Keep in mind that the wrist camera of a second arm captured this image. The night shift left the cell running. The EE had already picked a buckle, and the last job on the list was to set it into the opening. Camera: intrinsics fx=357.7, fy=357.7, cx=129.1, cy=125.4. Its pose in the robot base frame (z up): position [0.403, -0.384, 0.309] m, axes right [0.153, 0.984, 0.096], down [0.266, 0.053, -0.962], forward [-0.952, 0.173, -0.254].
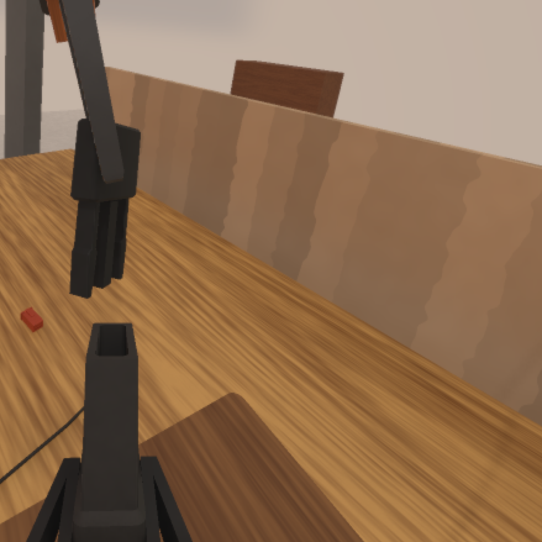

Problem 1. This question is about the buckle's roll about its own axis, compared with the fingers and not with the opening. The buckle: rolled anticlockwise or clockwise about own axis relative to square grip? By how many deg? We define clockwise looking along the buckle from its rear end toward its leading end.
27° clockwise
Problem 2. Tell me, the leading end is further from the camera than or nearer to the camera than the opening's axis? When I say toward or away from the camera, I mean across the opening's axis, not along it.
further
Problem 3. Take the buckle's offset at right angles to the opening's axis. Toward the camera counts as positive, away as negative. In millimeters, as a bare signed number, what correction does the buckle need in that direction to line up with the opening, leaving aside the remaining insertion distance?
11.9
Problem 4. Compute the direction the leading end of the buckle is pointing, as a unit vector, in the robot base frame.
[0.34, -0.05, -0.94]
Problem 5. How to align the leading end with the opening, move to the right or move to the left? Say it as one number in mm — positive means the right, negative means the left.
4.3
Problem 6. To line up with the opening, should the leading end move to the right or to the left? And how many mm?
4.3 mm right
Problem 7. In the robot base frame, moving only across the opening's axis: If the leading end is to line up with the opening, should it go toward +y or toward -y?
+y
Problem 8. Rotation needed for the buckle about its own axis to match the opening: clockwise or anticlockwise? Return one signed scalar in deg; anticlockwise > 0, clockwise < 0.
27
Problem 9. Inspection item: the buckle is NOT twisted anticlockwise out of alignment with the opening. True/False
True
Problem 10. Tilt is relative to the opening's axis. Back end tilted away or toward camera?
toward
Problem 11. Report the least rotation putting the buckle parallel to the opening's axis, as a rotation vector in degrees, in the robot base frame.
[2, -10, 1]
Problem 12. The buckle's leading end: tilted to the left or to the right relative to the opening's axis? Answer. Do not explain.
left
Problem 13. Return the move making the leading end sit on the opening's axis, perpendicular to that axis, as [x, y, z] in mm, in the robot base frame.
[10.6, 2.8, 6.2]
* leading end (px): (98,285)
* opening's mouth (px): (112,338)
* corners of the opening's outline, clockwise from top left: (99,324), (125,324), (128,355), (95,356)
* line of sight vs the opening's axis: 75°
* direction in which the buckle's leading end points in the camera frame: [-0.08, 0.99, -0.10]
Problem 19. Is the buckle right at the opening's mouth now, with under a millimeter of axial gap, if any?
no
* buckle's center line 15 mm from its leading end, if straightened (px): (99,232)
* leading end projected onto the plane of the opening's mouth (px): (97,325)
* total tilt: 11°
